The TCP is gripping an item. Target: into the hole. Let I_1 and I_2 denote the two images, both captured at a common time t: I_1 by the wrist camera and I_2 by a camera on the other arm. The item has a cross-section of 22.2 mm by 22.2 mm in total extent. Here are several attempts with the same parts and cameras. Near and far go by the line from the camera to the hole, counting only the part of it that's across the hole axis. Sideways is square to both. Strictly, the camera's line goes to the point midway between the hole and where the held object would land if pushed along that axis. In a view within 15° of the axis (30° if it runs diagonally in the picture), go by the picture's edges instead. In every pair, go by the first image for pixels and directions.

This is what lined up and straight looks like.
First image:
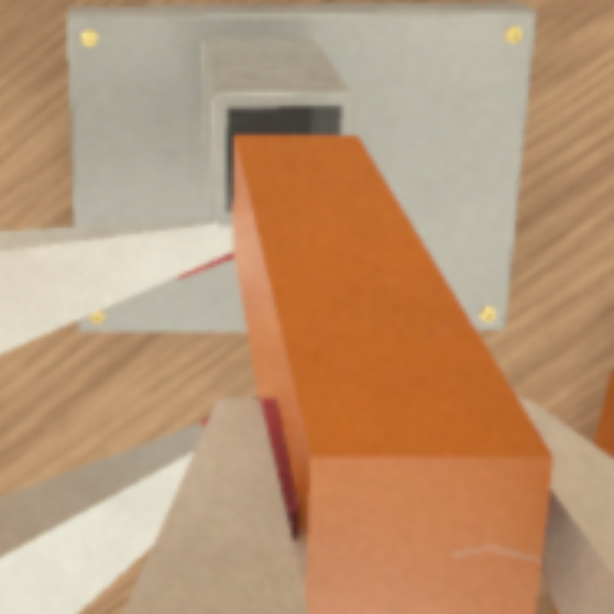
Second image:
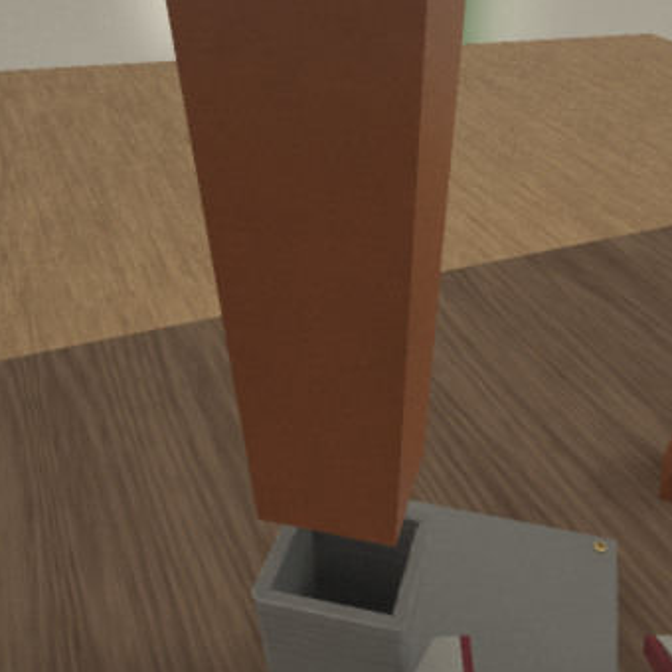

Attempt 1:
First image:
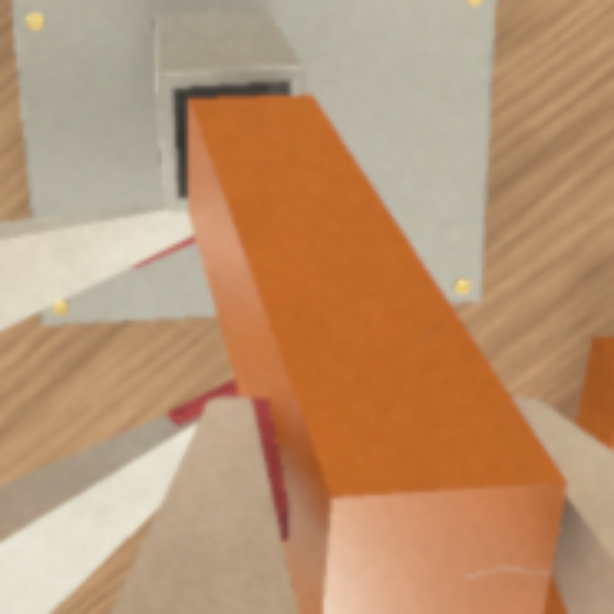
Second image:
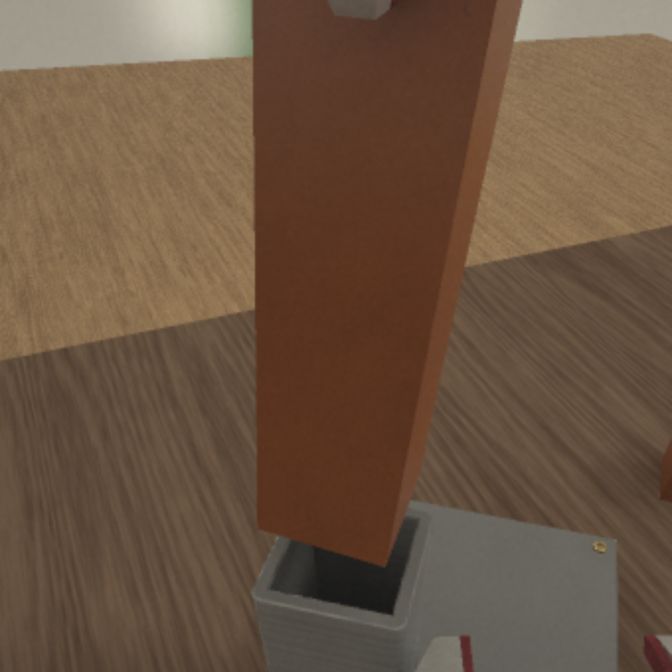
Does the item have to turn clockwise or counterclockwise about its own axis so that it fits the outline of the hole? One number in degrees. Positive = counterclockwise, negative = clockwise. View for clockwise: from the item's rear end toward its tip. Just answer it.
2

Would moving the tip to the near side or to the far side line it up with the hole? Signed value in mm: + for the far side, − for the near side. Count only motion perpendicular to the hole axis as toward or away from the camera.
1

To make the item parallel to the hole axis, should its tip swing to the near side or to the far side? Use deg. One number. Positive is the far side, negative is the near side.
6

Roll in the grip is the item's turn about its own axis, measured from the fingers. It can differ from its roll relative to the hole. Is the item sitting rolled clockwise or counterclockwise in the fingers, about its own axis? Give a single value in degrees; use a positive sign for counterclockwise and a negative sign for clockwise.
0

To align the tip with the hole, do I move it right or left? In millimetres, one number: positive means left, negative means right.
2

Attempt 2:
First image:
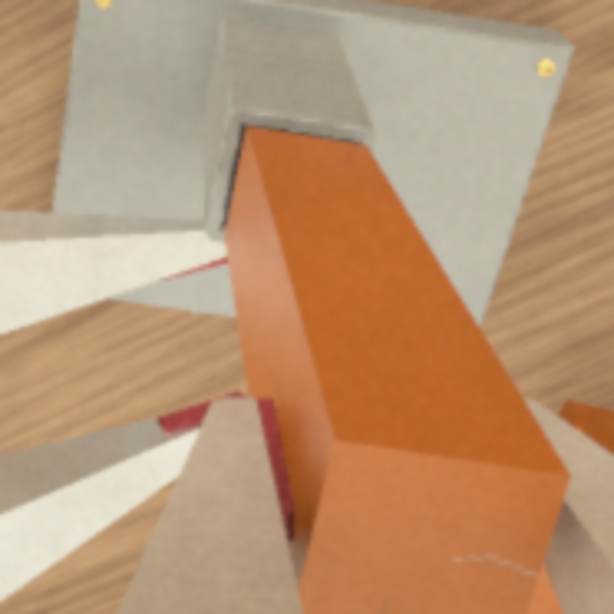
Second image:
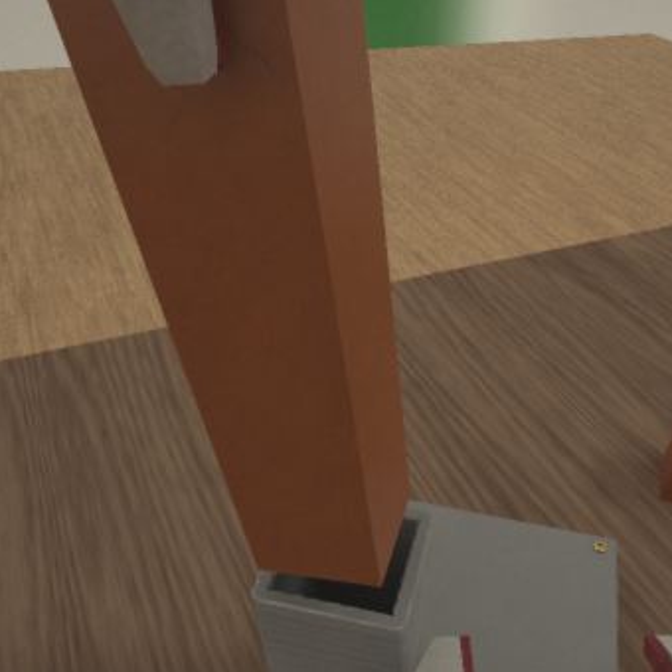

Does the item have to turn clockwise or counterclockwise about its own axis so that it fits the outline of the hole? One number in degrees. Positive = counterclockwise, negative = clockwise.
1

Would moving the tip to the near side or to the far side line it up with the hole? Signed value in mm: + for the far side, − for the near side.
2

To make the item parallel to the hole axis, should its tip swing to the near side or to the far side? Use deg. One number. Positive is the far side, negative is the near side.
-7

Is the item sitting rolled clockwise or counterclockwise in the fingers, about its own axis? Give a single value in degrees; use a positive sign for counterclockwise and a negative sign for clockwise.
-10

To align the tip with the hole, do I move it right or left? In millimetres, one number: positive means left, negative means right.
1

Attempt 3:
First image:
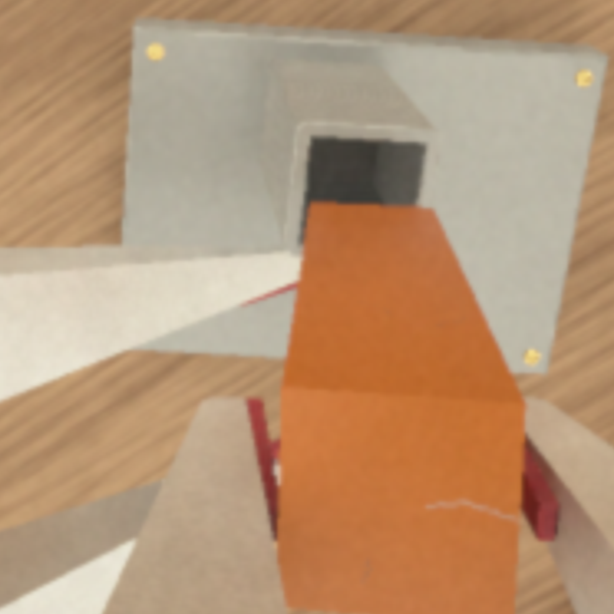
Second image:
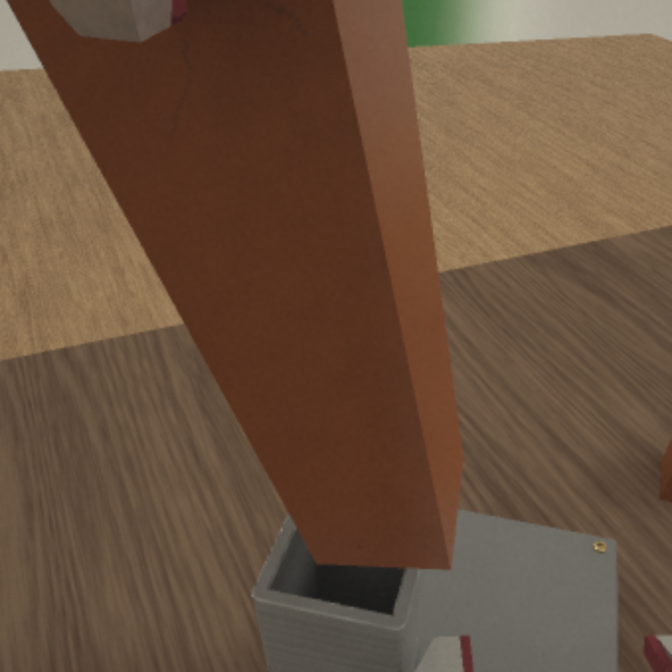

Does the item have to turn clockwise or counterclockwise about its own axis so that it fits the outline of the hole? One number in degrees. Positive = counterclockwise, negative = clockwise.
-4

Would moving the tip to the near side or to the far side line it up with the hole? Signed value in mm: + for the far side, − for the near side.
-7

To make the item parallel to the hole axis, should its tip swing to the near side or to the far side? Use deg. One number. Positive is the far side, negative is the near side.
-14

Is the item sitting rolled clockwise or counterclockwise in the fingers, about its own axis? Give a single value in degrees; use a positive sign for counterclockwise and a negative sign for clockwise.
-1

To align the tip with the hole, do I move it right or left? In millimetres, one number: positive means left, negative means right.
-5

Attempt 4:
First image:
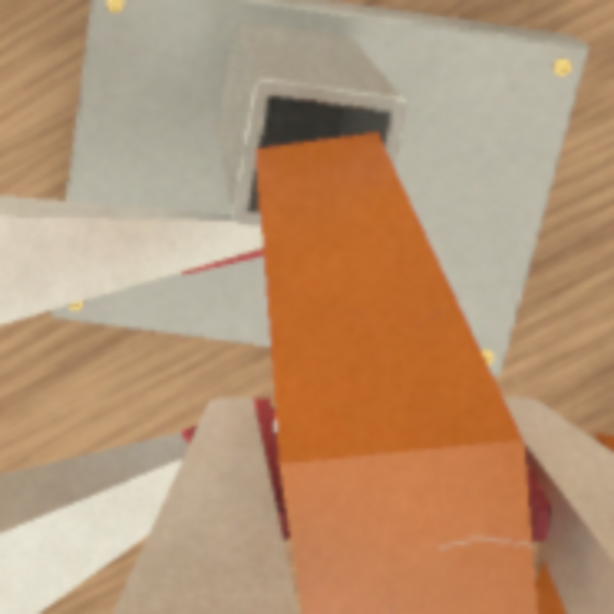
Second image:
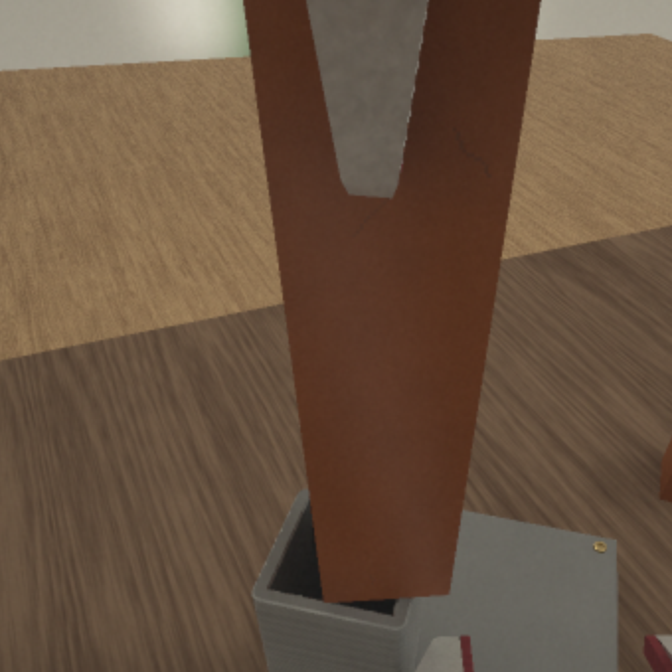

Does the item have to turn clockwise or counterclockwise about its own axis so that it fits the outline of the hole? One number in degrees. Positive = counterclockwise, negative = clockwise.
-18

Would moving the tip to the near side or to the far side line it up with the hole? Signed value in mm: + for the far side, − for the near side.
-6

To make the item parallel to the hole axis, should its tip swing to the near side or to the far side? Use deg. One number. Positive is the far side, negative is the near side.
-2

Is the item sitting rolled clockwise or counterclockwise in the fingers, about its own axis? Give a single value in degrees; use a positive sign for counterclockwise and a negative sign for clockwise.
9

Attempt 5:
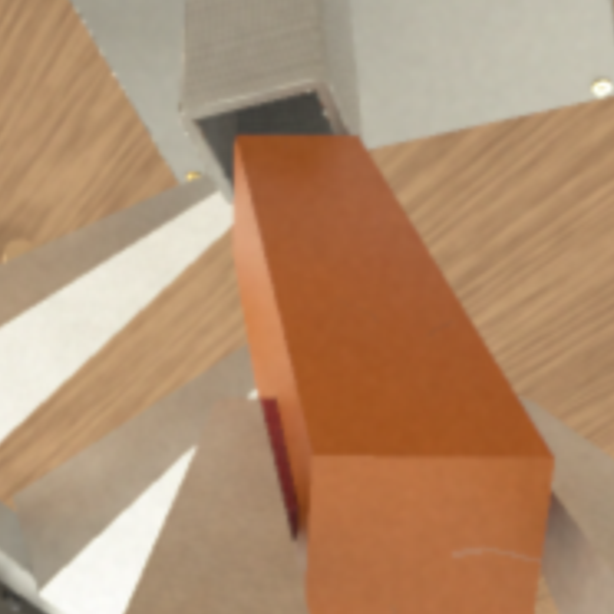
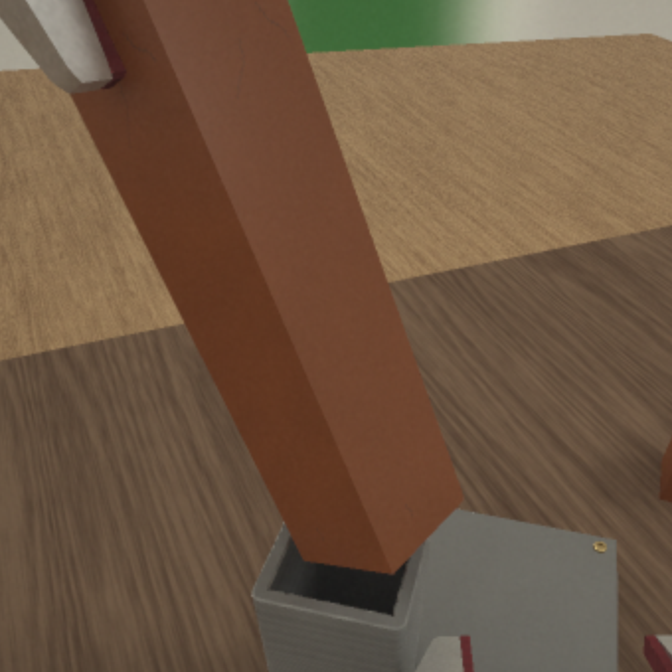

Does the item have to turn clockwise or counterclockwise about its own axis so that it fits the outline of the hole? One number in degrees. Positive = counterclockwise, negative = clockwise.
22

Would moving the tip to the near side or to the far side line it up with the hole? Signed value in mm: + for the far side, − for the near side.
-6

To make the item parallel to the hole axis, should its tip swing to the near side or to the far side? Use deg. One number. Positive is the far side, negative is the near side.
-30

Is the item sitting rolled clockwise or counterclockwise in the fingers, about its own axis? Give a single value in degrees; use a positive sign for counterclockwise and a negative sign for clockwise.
-1

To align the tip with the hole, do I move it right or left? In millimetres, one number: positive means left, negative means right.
4
